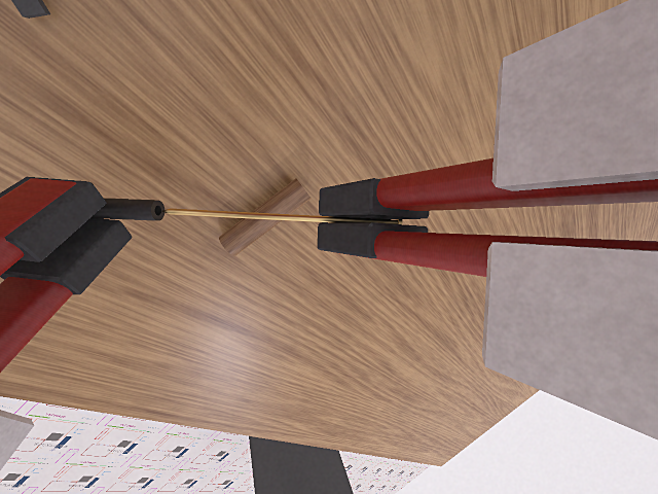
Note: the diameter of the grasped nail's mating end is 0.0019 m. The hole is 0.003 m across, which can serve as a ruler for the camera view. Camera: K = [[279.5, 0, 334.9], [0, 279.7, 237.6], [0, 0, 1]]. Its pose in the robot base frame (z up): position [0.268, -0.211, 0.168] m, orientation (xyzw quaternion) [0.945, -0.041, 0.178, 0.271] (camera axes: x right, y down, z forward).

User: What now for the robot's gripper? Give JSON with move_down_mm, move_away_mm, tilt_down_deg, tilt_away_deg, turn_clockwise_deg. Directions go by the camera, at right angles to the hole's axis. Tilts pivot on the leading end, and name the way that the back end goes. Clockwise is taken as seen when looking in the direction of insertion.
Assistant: {"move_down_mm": -0.1, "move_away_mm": -0.1, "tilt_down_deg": -1, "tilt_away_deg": 0, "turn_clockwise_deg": 0}

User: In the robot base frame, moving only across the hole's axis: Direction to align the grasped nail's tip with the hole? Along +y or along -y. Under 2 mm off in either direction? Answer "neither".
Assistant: neither

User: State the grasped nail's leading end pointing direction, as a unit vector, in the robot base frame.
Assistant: [-0.91, 0.01, -0.41]

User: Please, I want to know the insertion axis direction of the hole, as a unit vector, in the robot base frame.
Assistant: [-0.91, 0.00, -0.40]

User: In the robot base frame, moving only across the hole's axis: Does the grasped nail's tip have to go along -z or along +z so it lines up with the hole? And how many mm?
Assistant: +z, 0.1 mm

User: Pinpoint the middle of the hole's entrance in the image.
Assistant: [158, 210]

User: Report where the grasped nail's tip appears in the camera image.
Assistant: [161, 211]

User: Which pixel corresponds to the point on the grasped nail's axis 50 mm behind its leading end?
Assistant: [327, 219]

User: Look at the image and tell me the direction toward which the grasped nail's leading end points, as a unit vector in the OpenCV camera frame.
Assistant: [-1.00, -0.05, 0.04]

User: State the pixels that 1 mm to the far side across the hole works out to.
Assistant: 2.2

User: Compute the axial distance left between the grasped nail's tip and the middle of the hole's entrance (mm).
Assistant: 1.0 mm

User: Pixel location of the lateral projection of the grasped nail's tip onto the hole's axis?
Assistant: [161, 210]

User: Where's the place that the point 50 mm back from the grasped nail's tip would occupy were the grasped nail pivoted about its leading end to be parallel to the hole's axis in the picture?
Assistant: [327, 217]

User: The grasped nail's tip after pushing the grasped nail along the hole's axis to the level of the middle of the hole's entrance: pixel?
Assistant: [158, 210]
